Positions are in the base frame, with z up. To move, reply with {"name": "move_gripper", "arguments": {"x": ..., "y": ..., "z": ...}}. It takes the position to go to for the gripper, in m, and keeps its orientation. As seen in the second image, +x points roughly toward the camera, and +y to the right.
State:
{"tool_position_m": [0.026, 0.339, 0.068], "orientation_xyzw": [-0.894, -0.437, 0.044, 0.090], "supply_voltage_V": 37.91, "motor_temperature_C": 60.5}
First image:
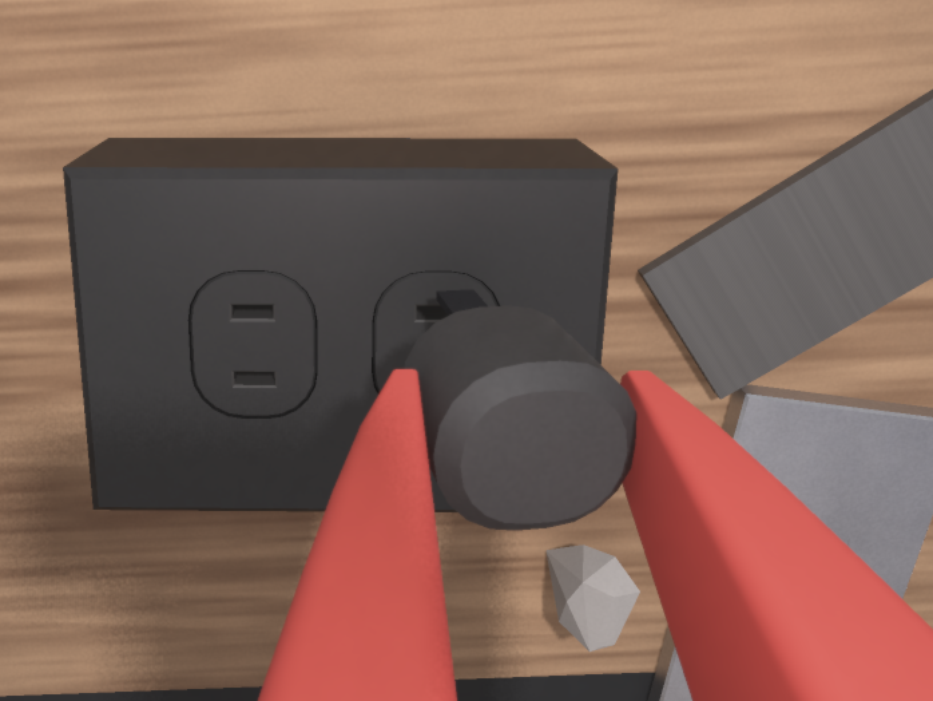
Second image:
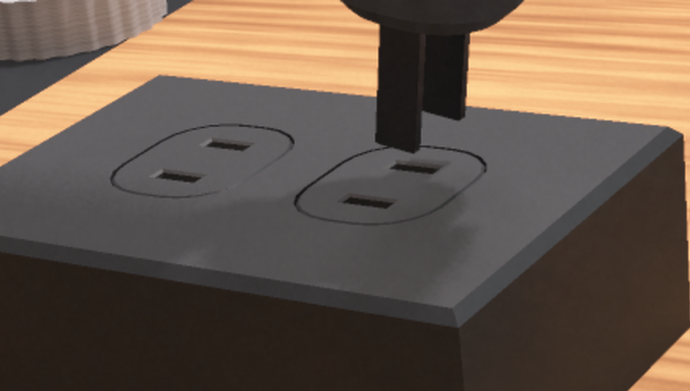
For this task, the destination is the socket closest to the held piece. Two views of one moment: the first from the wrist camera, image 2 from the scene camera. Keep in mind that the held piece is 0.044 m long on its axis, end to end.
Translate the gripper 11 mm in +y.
{"name": "move_gripper", "arguments": {"x": 0.026, "y": 0.350, "z": 0.068}}
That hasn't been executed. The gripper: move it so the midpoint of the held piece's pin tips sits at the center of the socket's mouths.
{"name": "move_gripper", "arguments": {"x": 0.029, "y": 0.334, "z": 0.062}}
